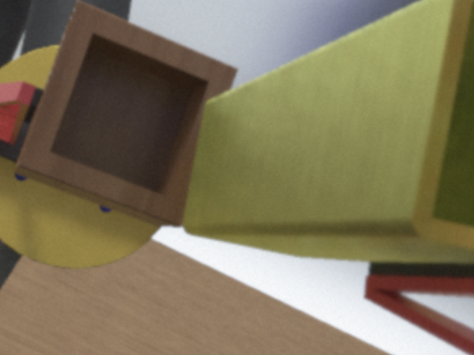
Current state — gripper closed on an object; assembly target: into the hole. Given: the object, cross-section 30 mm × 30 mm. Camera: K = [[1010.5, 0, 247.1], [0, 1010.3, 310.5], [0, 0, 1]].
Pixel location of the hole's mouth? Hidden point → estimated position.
[130, 116]
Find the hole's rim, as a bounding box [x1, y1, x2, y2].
[49, 32, 209, 197]
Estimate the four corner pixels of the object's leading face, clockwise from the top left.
[205, 96], [332, 128], [307, 259], [180, 233]
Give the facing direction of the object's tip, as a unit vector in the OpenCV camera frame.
[-0.30, -0.07, 0.95]
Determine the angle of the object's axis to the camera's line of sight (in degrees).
18
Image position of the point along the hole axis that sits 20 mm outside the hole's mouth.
[143, 106]
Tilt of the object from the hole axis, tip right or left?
left
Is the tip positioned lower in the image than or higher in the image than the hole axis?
lower
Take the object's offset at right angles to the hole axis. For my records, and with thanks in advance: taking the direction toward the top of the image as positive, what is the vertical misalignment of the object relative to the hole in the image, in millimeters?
-16.4 mm
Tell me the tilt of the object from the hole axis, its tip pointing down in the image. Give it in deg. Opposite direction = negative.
1
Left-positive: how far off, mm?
-23.7 mm
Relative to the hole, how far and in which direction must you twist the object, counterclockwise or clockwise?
Twist it 9° clockwise.
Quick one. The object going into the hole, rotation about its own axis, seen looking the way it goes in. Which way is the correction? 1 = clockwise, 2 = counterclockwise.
1
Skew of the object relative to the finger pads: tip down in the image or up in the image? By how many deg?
2 degrees up
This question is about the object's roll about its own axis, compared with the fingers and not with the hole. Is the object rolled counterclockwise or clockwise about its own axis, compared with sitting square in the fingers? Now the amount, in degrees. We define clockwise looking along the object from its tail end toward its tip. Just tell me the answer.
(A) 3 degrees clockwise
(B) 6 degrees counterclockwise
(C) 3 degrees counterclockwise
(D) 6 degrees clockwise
A
